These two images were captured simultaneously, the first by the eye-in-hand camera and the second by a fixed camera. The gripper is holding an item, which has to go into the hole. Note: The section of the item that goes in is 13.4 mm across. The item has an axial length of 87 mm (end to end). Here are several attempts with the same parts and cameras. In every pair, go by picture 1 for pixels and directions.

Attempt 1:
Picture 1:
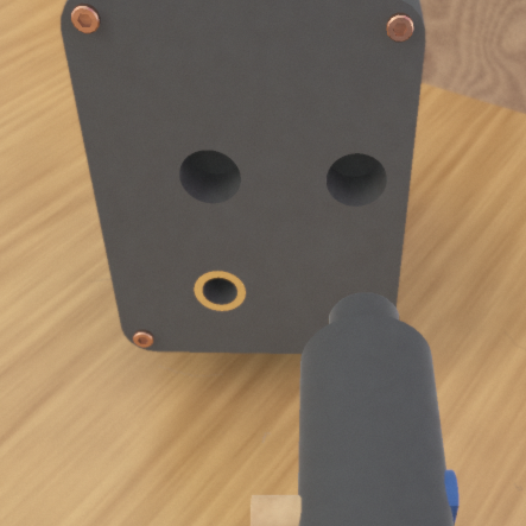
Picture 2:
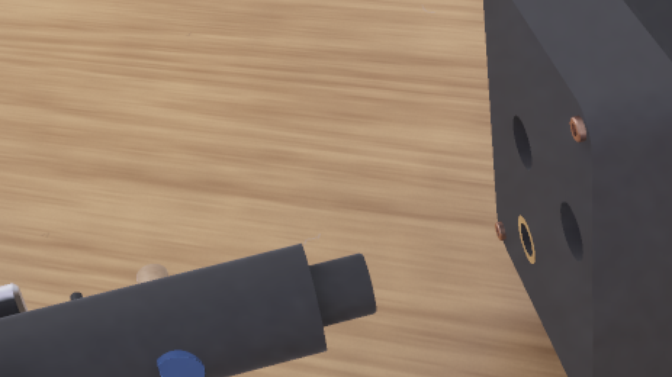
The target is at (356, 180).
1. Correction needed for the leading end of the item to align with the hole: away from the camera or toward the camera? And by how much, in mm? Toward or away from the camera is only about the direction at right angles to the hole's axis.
0.1 mm away
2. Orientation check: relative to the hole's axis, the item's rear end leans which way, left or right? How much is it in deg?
0°
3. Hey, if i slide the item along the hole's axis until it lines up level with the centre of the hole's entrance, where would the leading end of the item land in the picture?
(356, 180)

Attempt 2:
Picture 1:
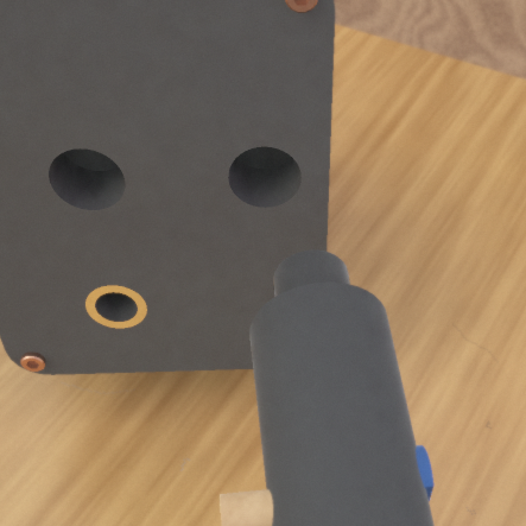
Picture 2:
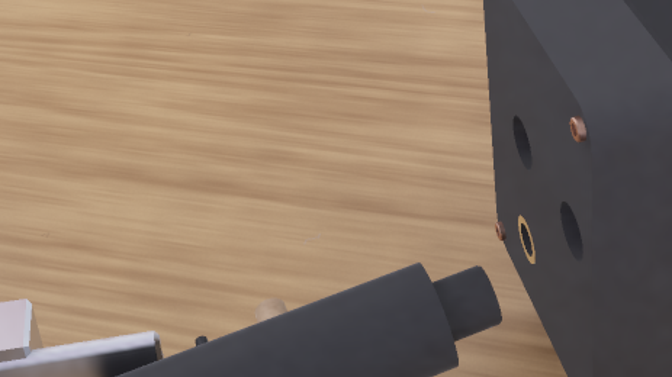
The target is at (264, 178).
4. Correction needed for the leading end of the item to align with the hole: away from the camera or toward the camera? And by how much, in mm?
5.0 mm toward
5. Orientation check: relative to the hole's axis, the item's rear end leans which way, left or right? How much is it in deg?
4° right
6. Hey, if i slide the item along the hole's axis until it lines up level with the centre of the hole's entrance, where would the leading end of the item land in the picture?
(304, 198)

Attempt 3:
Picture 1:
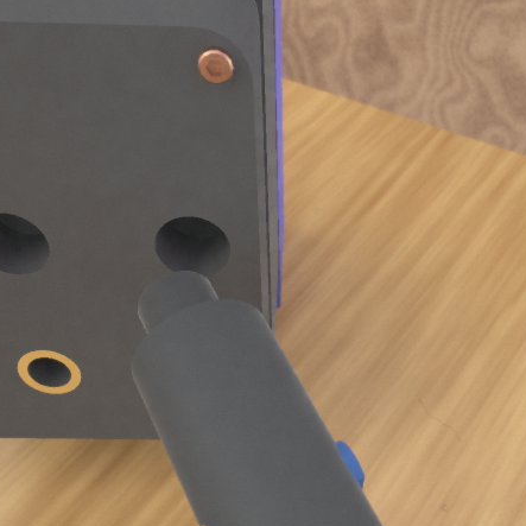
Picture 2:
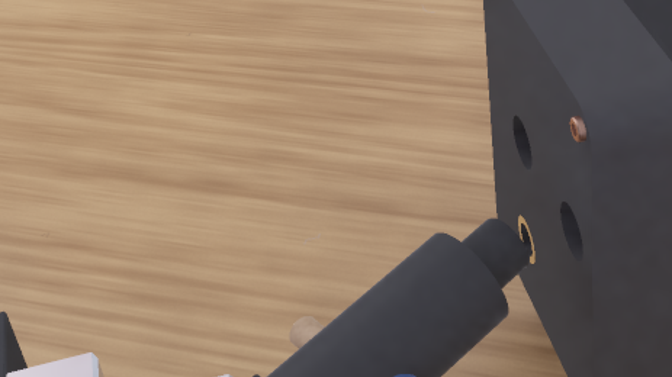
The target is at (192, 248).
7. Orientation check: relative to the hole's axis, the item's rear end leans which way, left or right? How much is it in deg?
27° right
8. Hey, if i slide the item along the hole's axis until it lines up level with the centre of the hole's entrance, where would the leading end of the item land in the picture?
(182, 247)

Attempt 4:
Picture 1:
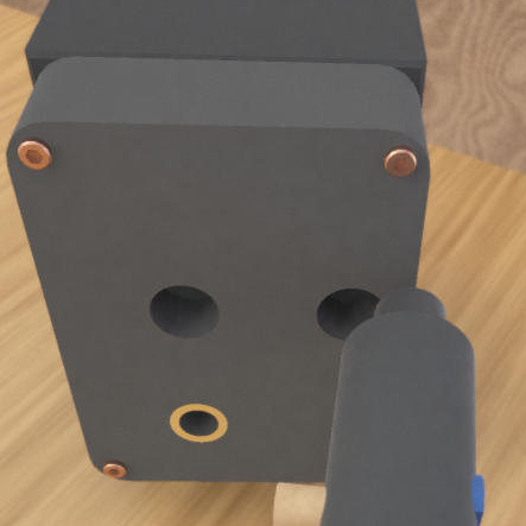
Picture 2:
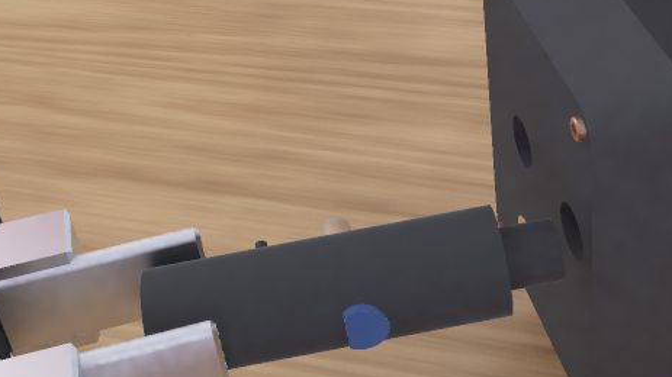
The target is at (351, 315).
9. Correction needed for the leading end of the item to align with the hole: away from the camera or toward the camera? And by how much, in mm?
5.6 mm away
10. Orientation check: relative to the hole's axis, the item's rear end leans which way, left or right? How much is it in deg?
6° left
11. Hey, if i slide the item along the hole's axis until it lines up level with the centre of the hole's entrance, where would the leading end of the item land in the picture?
(407, 288)
